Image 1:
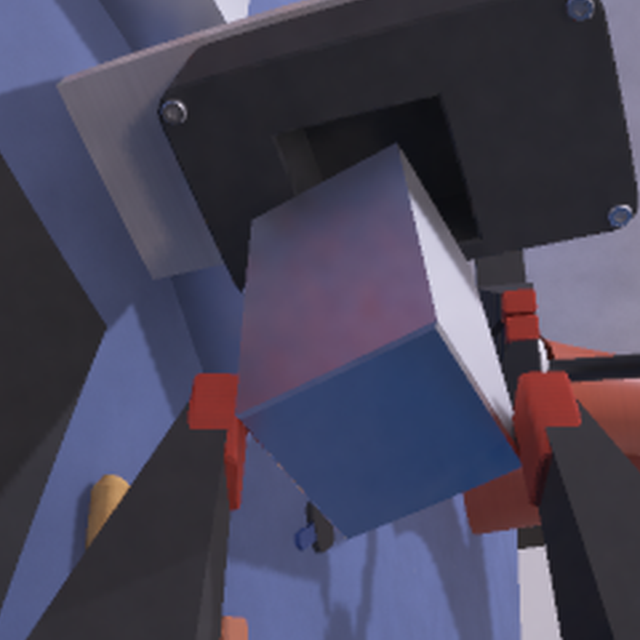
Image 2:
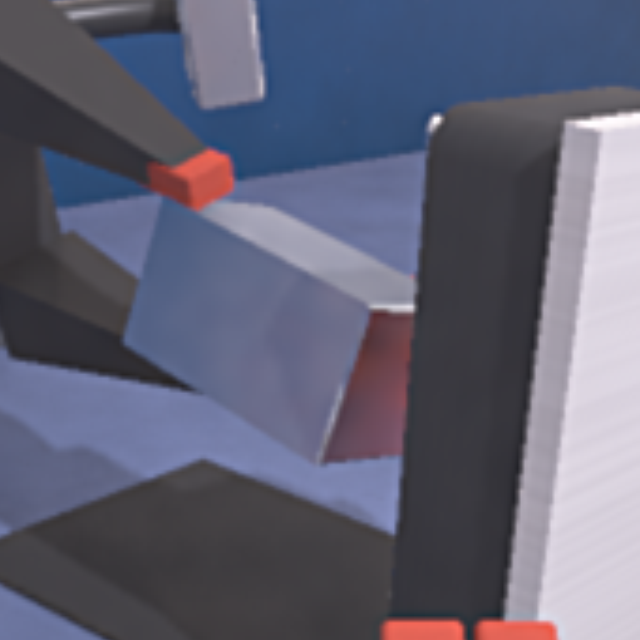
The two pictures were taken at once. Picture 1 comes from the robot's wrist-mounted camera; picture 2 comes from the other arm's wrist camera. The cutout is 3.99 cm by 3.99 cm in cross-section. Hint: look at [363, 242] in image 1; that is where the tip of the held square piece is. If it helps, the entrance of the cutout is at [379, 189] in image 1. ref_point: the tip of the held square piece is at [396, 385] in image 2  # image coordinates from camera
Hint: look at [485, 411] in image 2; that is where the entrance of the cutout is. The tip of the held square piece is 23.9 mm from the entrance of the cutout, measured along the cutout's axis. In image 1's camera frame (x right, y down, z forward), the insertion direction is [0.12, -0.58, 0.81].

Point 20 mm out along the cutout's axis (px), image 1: [373, 233]
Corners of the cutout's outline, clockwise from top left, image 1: [275, 137], [438, 96], [479, 239], [328, 271]
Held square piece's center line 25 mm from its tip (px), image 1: [371, 307]
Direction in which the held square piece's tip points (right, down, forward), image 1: [-0.03, -0.54, 0.84]
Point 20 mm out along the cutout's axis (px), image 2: [409, 383]
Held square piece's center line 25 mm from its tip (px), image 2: [313, 338]
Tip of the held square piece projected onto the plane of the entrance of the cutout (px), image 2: [486, 419]
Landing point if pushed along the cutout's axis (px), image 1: [371, 188]
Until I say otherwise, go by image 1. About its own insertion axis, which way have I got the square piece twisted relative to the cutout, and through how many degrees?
Counterclockwise, through 12 degrees.
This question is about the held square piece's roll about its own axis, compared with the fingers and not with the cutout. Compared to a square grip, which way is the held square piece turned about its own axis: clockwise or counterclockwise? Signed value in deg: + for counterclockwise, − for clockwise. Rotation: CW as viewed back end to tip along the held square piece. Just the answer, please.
30
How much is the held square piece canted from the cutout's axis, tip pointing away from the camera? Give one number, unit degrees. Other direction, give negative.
4
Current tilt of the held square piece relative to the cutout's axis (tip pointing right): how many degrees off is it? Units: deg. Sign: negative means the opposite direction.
-8
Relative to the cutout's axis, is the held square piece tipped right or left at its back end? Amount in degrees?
8 deg right
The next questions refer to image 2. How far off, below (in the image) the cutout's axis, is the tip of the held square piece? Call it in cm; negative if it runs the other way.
0.14
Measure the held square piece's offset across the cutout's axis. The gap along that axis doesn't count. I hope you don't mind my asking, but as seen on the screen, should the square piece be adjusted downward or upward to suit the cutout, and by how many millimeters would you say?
Upward, 1.4 mm
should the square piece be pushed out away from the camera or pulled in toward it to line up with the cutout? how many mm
pulled in toward the camera, 1.3 mm
